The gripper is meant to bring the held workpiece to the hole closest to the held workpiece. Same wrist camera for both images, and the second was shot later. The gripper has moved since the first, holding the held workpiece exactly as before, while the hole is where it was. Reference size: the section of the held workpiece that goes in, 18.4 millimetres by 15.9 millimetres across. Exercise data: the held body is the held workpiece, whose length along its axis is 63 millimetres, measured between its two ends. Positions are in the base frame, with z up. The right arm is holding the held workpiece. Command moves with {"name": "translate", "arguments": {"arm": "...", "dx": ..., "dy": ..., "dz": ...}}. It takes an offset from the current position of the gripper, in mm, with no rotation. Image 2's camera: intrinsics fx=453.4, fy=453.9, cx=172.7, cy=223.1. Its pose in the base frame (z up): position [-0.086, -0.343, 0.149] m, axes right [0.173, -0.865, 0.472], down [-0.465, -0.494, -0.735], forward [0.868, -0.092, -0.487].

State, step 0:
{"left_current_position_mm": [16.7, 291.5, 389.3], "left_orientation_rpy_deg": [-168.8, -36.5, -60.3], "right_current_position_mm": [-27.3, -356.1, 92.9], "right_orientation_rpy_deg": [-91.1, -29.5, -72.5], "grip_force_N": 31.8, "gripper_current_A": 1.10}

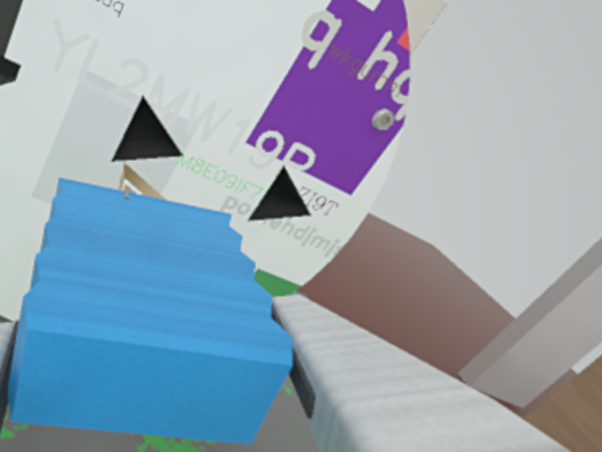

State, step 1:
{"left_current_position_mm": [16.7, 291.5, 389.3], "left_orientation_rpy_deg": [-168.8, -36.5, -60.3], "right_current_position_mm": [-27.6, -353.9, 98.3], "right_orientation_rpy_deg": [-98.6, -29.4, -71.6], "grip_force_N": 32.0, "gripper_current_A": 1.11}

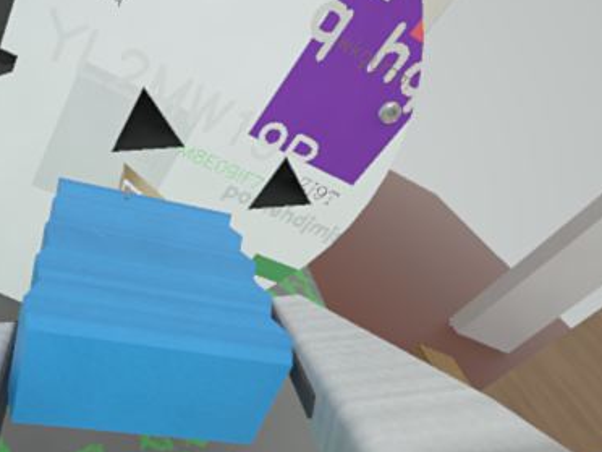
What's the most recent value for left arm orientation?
[-168.8, -36.5, -60.3]
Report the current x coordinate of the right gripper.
-27.6 mm
